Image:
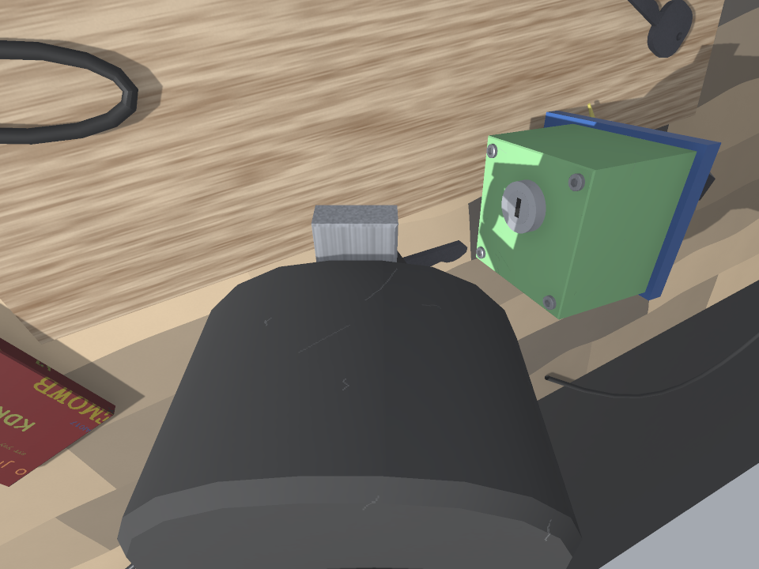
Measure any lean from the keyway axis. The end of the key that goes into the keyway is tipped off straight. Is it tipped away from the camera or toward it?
away
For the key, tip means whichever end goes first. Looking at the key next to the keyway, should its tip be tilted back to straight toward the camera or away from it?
Its tip should be tilted back toward the camera.
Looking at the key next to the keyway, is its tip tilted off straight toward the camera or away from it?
Its tip is tilted off away from the camera.
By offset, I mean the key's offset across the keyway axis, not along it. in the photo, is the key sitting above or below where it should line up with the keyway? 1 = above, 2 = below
2
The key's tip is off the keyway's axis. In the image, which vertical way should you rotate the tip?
Down
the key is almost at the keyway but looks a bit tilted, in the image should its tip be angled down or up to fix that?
its tip should be angled down.
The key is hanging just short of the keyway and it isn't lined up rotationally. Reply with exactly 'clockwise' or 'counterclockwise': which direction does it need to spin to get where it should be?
counterclockwise
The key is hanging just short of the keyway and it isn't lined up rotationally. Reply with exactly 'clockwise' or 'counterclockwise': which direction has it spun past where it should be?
clockwise
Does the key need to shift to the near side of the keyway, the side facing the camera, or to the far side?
far
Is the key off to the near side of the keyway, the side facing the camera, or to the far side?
near
